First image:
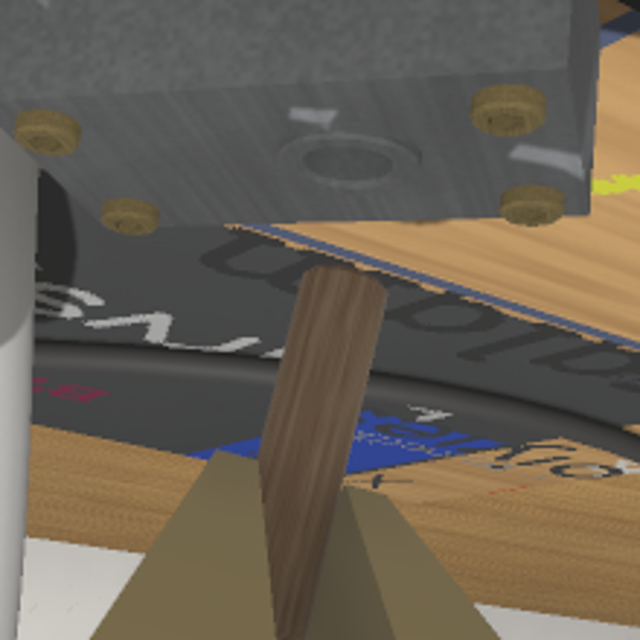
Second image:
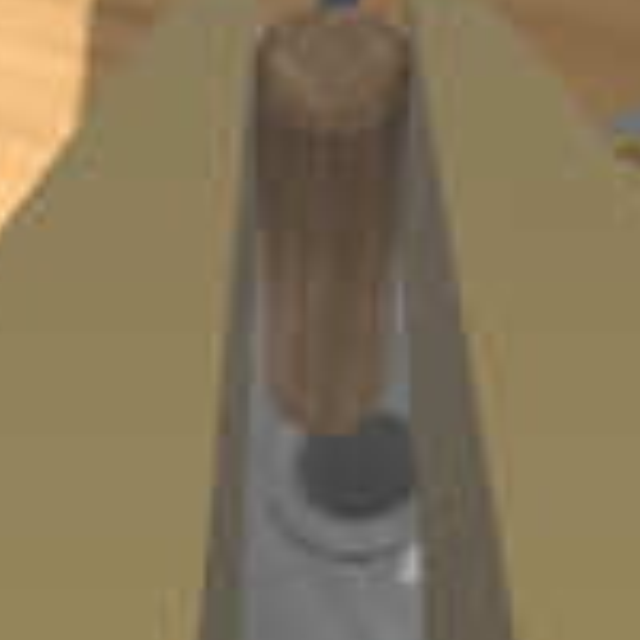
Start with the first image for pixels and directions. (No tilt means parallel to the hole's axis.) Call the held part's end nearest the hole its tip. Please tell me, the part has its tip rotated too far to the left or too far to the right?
Too far to the right.
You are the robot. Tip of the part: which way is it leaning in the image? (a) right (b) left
a
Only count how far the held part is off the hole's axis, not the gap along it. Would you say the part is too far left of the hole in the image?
No
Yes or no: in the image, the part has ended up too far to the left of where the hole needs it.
No
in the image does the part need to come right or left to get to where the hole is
left
